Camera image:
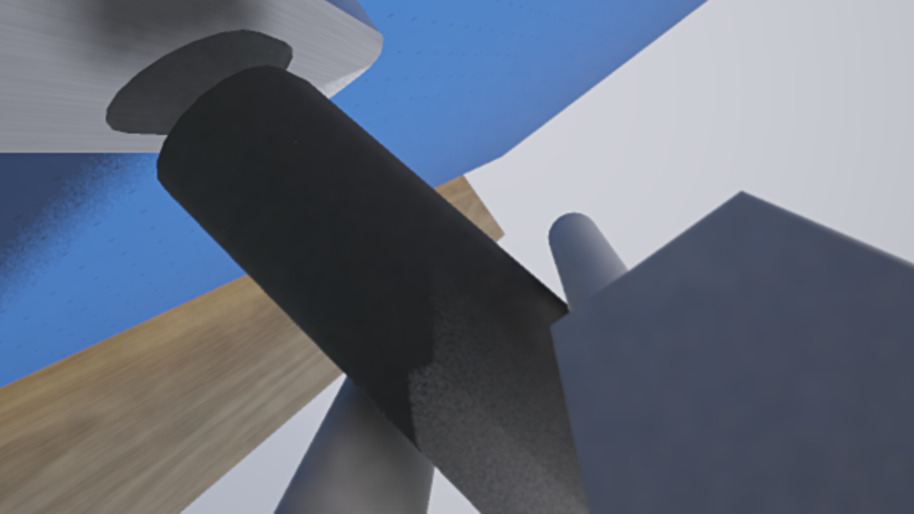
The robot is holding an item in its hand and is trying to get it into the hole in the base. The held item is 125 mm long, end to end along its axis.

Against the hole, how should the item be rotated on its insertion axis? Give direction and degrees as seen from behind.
Anticlockwise 2°
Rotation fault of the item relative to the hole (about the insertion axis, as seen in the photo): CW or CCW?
CW
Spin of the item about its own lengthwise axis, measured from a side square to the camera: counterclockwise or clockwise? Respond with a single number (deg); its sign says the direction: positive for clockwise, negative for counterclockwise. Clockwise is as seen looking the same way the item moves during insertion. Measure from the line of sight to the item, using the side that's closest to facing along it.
-15
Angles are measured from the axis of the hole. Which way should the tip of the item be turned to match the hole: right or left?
Right
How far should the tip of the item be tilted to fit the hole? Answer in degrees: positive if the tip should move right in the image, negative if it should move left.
+12°
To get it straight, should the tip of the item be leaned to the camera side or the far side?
Lean it 13° to the camera side.
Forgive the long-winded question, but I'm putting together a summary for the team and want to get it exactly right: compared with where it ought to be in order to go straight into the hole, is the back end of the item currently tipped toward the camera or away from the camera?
Toward
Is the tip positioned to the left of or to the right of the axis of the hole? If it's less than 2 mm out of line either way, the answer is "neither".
neither
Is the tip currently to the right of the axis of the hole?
yes
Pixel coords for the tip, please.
[246, 135]
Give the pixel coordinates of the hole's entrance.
[209, 85]
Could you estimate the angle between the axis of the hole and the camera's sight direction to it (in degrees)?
68
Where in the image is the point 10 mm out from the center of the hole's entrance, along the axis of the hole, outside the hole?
[238, 132]
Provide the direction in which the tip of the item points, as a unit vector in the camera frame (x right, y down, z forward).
[-0.75, -0.59, 0.29]
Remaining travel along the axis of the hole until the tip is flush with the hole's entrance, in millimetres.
10.8 mm
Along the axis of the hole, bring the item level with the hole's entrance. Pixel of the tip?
[214, 86]
